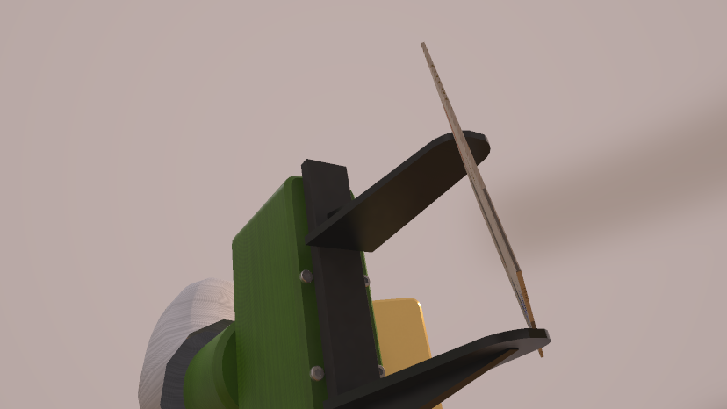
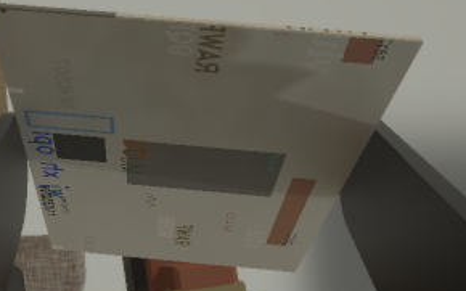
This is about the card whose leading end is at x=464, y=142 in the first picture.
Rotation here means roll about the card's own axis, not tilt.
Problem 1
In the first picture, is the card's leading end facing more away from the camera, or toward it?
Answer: toward

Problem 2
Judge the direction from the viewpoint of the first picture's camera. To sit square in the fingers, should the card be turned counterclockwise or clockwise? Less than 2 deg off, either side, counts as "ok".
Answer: clockwise

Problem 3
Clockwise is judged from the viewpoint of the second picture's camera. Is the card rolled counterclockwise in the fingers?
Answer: no
